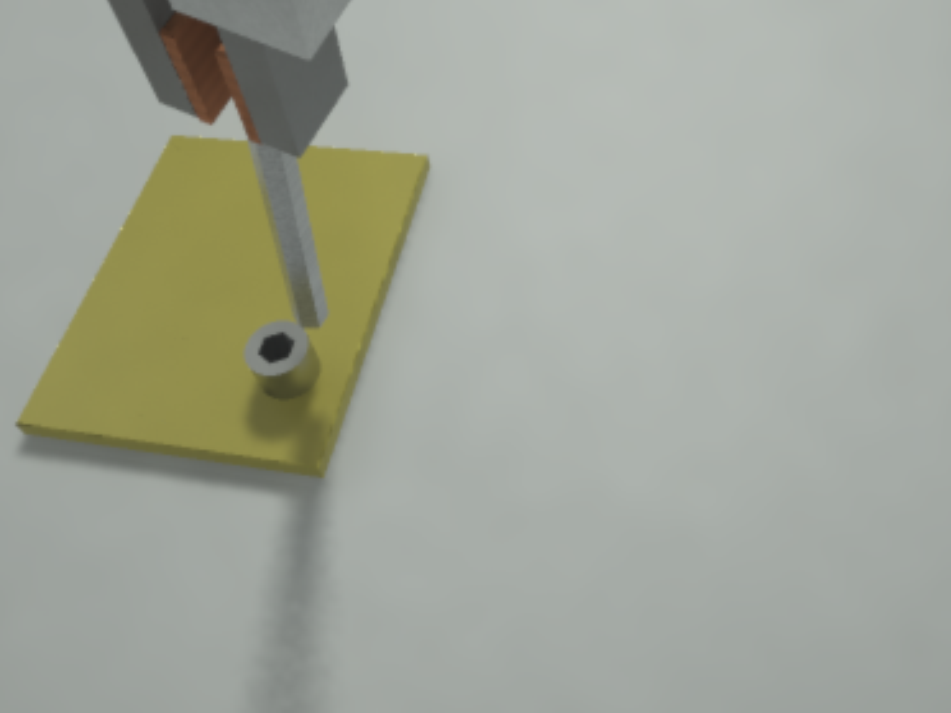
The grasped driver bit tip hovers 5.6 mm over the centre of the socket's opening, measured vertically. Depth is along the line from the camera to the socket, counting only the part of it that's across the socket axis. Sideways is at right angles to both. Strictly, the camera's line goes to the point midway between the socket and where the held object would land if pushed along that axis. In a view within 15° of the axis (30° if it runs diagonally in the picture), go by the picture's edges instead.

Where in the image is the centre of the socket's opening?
(276, 347)
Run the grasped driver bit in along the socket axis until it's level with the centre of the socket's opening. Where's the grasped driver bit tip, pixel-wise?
(319, 333)
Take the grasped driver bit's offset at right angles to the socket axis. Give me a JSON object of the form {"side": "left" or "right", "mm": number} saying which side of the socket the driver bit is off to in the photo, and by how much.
{"side": "right", "mm": 8.1}
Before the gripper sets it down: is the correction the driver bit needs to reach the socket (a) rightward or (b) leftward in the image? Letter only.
b
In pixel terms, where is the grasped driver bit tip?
(311, 316)
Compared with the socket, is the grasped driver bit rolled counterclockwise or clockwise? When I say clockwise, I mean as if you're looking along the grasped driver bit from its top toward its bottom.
clockwise
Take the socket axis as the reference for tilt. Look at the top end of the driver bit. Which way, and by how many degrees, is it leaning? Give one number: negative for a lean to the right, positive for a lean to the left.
-6°
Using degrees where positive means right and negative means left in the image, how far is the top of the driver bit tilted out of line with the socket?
6°
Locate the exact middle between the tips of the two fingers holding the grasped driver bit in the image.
(256, 98)
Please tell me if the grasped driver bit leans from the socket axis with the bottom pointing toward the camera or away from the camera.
away
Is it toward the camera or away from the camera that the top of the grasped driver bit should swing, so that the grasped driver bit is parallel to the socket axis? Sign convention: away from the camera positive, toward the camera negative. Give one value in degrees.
8
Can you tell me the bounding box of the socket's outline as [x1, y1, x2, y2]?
[258, 332, 294, 363]
